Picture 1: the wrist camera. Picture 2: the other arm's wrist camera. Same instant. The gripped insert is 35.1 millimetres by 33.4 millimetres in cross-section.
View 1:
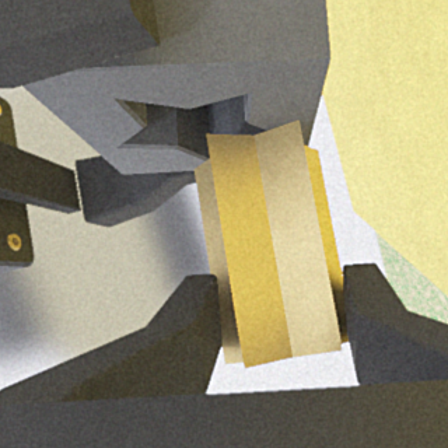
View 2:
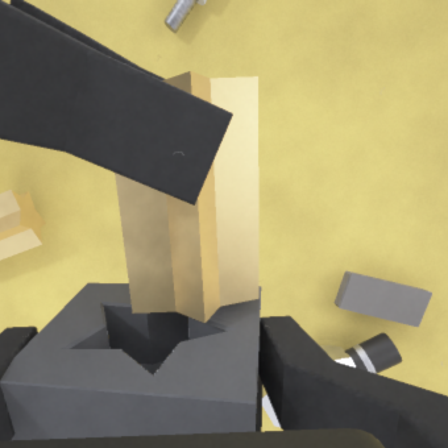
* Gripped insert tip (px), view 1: (255, 151)
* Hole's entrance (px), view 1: (199, 132)
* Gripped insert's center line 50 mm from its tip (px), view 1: (288, 339)
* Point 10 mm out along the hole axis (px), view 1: (201, 173)
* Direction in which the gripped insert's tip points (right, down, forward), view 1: [-0.18, -0.98, 0.11]
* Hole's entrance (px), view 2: (147, 325)
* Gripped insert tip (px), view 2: (193, 299)
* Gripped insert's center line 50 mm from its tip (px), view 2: (180, 104)
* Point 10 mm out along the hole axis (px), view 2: (144, 291)
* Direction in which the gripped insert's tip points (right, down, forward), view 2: [0.08, 0.93, 0.37]
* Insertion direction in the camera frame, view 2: [0.07, 0.88, 0.46]
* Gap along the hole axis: 1.8 mm
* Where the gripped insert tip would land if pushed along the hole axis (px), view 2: (193, 304)
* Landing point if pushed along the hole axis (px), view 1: (255, 145)
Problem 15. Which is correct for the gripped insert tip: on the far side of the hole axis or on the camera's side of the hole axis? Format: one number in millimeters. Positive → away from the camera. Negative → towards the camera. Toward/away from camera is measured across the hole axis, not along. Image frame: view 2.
10.3
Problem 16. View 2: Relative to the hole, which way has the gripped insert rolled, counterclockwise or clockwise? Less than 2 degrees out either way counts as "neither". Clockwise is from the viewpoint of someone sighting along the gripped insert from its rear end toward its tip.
neither
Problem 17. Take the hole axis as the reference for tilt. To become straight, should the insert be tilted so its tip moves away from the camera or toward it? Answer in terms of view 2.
It should be tilted so its tip moves away from the camera.
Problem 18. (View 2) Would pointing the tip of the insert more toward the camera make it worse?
Yes
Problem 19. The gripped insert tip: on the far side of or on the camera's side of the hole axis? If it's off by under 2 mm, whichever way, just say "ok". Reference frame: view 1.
Far side
